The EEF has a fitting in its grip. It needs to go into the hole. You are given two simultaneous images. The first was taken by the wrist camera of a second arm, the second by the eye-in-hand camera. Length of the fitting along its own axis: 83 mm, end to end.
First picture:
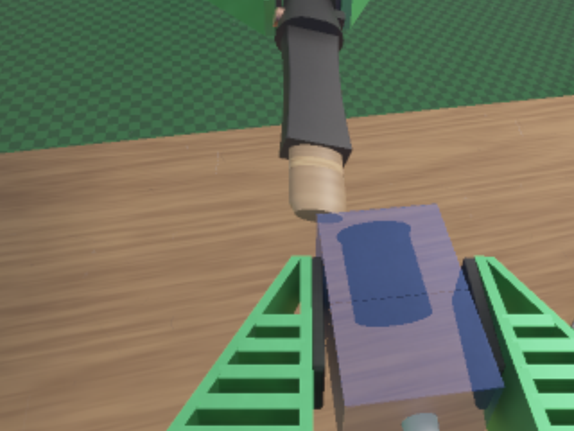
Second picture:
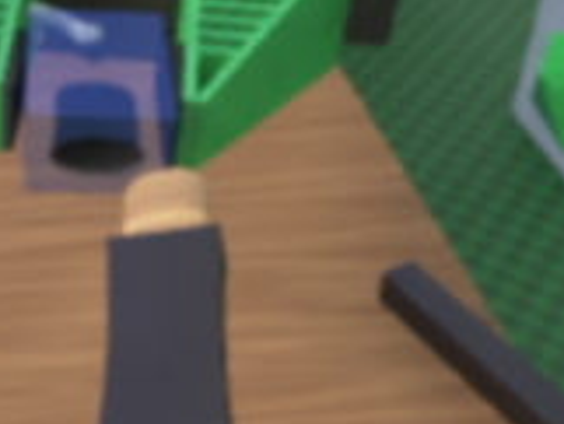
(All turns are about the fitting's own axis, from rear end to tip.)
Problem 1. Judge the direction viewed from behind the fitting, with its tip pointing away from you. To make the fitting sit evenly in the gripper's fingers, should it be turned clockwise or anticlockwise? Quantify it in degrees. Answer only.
15.9° clockwise
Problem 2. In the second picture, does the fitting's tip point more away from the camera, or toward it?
Away
